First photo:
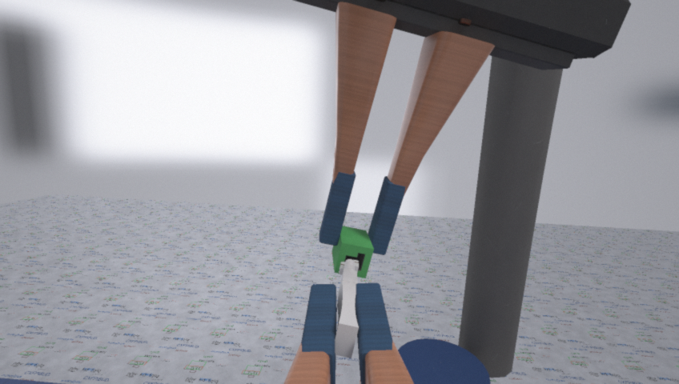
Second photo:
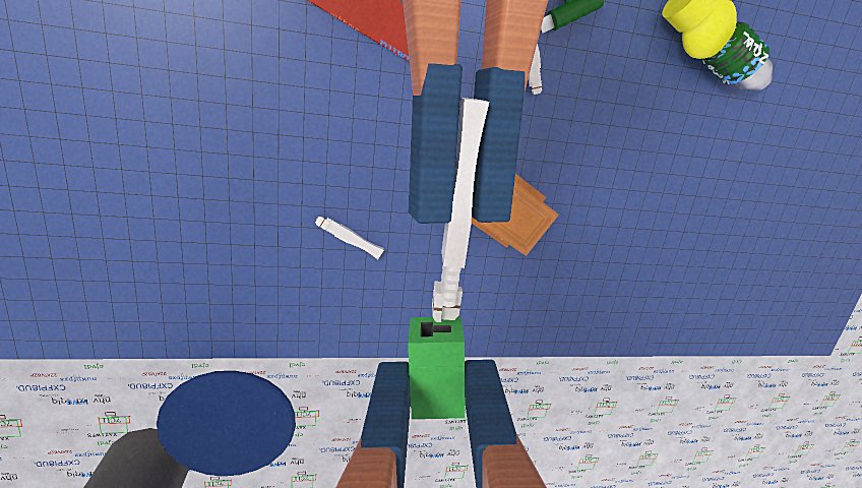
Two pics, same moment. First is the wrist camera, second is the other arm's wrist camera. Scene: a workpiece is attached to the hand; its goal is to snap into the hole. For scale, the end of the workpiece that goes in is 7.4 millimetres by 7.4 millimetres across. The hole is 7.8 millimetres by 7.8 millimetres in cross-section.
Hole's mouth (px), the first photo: [354, 260]
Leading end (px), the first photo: [348, 265]
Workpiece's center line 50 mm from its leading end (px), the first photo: [345, 324]
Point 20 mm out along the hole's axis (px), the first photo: [359, 283]
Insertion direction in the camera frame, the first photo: [-0.07, -0.24, 0.97]
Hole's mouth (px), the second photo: [435, 328]
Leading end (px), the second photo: [444, 317]
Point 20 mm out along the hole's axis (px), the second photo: [434, 261]
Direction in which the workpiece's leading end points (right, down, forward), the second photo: [-0.11, 0.93, 0.36]
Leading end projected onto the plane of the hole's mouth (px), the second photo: [444, 326]
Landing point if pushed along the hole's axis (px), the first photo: [347, 262]
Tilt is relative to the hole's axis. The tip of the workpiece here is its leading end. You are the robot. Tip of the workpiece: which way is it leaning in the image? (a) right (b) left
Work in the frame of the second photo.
b
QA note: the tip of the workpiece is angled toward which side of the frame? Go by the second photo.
Left
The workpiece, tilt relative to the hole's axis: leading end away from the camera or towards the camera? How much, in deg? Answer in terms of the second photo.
Away, 4.1 degrees
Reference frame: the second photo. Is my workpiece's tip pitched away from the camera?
Yes.
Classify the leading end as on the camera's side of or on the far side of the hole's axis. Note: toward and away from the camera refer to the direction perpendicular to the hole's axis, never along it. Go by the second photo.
Far side
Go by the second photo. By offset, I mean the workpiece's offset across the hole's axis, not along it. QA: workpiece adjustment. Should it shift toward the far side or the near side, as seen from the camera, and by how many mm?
Near side, 1.3 mm
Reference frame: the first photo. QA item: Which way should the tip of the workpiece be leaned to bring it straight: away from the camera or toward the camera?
The tip should be leaned 7.1° toward the camera.
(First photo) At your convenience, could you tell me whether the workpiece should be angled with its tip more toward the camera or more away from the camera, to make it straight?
Toward
